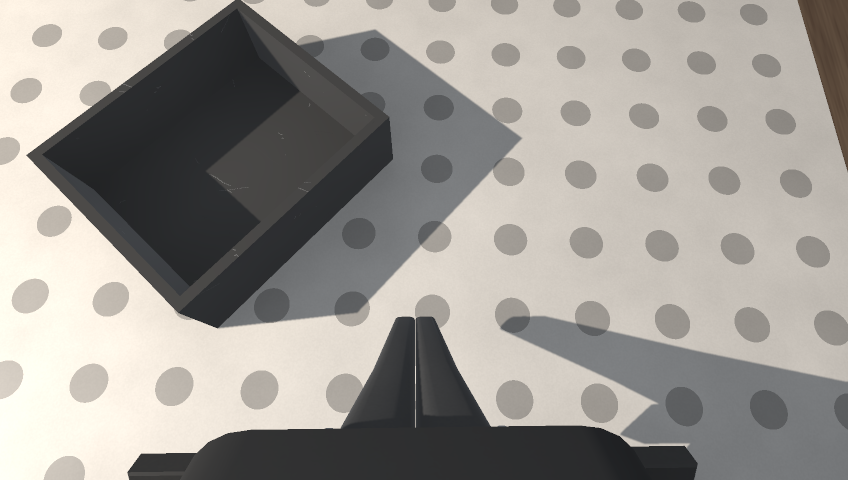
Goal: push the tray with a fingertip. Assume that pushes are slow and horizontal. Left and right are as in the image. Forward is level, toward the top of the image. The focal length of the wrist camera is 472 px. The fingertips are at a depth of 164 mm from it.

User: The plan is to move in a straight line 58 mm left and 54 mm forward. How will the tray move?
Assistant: It slides along with almost no turn.
